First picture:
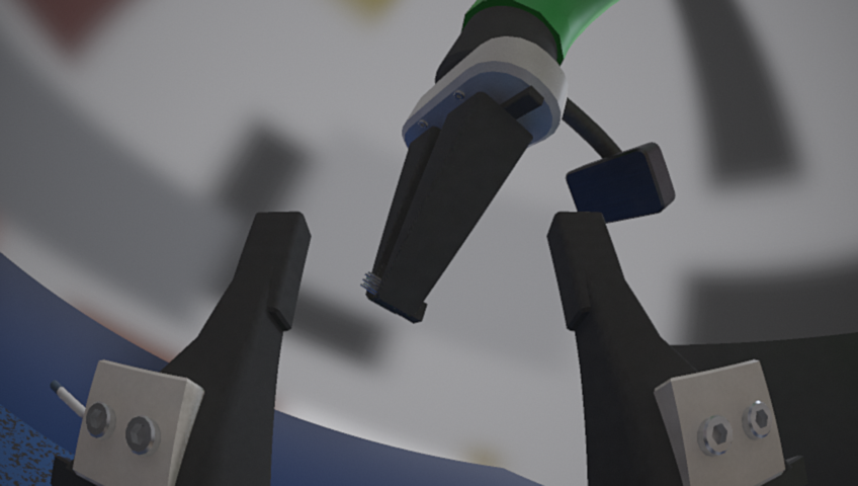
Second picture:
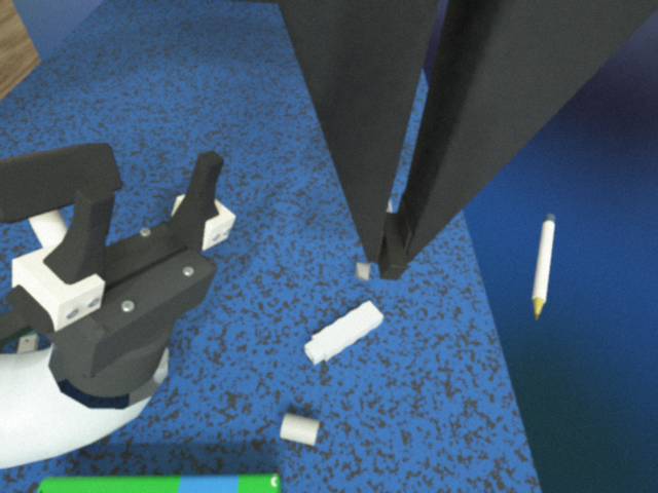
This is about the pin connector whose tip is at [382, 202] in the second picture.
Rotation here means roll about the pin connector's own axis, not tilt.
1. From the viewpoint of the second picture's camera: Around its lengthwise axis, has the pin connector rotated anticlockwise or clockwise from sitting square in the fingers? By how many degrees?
13° clockwise
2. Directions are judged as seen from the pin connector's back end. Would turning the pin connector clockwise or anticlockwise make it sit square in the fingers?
Anticlockwise
